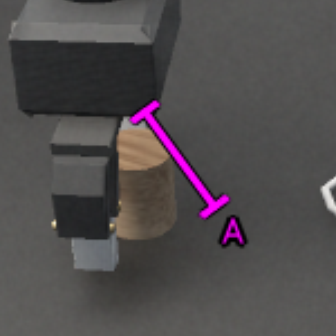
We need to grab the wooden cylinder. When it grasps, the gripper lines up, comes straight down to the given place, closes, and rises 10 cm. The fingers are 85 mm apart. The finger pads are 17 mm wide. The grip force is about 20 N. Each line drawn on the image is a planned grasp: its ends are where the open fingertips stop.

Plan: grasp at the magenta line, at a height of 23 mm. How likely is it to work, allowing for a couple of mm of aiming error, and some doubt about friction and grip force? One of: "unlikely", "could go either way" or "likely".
unlikely
